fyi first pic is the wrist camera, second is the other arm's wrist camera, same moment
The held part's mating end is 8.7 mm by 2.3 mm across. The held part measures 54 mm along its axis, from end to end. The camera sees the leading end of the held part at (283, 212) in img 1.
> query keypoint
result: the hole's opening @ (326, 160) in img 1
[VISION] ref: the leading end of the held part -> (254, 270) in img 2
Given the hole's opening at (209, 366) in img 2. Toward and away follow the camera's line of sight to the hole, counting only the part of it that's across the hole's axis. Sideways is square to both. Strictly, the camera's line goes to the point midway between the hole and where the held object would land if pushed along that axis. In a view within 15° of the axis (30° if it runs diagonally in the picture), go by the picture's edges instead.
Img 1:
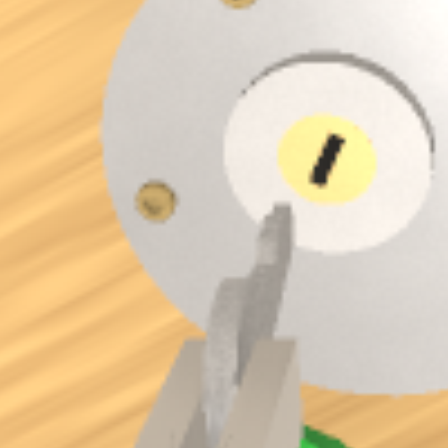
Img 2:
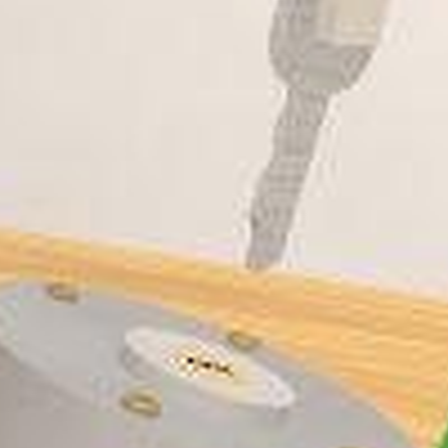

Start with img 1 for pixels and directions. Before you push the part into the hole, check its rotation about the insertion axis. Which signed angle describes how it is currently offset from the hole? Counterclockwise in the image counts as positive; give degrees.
+25°

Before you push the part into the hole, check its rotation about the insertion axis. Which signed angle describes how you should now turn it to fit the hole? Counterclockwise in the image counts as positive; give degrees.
-25°

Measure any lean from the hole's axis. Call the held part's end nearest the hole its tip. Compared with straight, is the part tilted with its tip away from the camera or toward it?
It's tilted with its tip away from the camera.

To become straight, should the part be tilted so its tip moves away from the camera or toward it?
It should be tilted so its tip moves toward the camera.

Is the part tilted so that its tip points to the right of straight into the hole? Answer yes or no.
no

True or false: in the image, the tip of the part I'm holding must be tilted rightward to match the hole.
True
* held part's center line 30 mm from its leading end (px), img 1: (255, 328)
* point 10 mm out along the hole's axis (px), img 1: (314, 190)
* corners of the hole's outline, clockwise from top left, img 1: (329, 131), (345, 138), (323, 187), (307, 181)
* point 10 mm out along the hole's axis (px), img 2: (230, 313)
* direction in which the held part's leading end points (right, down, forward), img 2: [-0.24, 0.95, 0.20]
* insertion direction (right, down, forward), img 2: [-0.31, 0.92, 0.26]
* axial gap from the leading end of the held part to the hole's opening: 19.0 mm
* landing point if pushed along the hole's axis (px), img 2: (214, 371)
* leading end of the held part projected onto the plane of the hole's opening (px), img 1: (309, 152)

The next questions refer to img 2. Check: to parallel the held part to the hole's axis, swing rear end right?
yes
